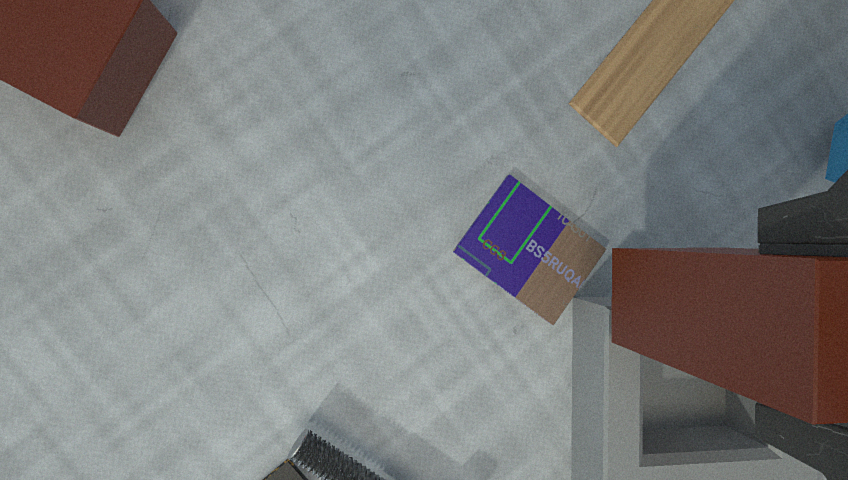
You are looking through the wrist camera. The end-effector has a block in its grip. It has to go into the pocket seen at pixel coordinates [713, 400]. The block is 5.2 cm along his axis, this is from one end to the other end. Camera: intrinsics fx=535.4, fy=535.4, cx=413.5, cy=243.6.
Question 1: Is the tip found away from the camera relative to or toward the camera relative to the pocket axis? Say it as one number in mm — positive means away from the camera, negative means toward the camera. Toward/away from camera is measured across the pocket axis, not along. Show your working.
Tip at (670, 294), pocket at (713, 400)
Gap along the axis ≈ 2.7 mm
Pushed straight in, it lands at (662, 292)
Its miss has a component of 80.5 px toward the camera
Scale that way ≈ 3.99 px/mm
Offset = 80.5 / 3.99 = 20.2 mm
Final answer: -20.2
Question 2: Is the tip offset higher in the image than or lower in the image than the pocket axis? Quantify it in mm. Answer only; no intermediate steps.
Higher, 19.9 mm
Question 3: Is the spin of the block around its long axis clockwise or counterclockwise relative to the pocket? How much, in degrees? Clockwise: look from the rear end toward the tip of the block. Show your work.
Across its tip, its midline runs from (669, 340) to (670, 247)
Matched to the pocket, that would run from (669, 340) to (670, 247)
So it's rolled about 0°
Final answer: 0°
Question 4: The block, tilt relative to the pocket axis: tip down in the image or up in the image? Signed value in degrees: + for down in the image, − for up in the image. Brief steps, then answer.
Tip at (670, 294)
30 mm back along its center line: (777, 314)
If it were straight, that would be at (777, 314)
The difference has a component of 0.2 px up in the image
At about 5.93 px/mm, that's 0.2 / 5.93 = 0.0 mm
Its rear end leans asin(0.0 / 30) = 0° that way
Final answer: 0
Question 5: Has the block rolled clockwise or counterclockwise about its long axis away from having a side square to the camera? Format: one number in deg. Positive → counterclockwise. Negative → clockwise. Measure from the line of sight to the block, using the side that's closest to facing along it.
+11
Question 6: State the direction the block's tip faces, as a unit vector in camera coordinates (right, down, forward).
[-0.13, -0.02, 0.99]
